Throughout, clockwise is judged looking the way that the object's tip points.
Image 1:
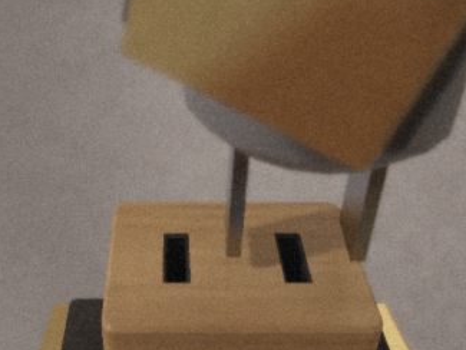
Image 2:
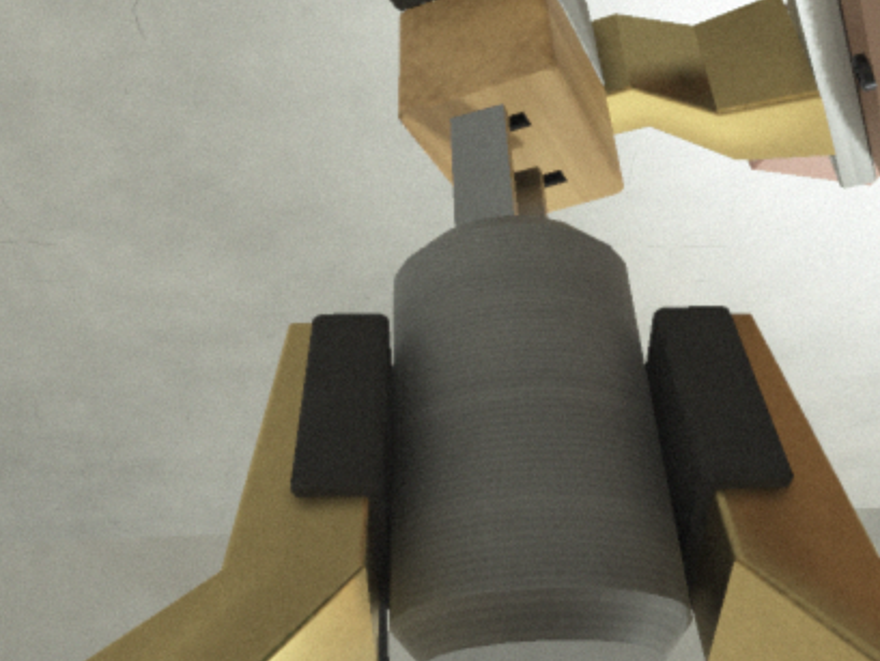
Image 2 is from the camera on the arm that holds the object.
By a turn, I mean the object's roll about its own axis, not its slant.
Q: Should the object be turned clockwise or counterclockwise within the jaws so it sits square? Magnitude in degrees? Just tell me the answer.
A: Clockwise, 22 deg
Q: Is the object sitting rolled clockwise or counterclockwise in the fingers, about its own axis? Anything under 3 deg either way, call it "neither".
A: Counterclockwise
